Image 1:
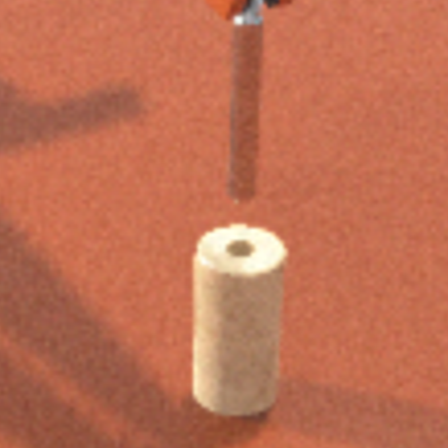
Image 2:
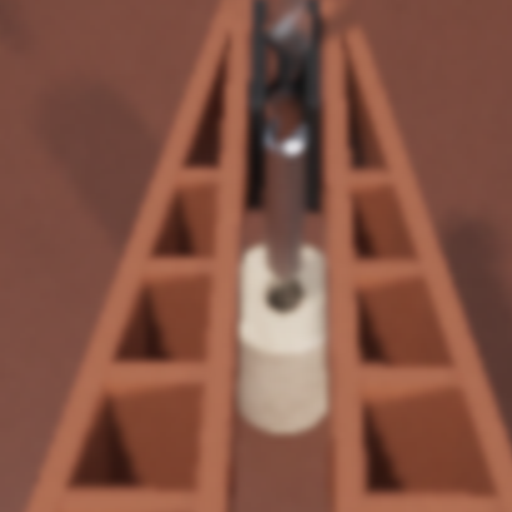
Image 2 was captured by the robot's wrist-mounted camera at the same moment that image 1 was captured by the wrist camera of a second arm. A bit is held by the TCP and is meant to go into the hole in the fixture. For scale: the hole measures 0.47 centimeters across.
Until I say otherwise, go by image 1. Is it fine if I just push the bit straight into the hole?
Yes. It's lined up and straight, so guide it straight in.
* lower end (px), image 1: [242, 196]
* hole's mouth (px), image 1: [241, 248]
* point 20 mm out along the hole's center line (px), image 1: [245, 128]
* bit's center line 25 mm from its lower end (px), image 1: [247, 39]
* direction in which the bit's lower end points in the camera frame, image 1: [-0.03, 0.85, 0.53]
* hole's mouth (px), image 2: [283, 294]
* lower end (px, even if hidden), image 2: [283, 263]
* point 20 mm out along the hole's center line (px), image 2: [284, 212]
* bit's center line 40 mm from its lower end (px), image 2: [286, 62]
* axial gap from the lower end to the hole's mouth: 9 mm
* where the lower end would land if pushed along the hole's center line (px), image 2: [283, 297]
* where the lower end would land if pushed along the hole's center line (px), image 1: [240, 247]
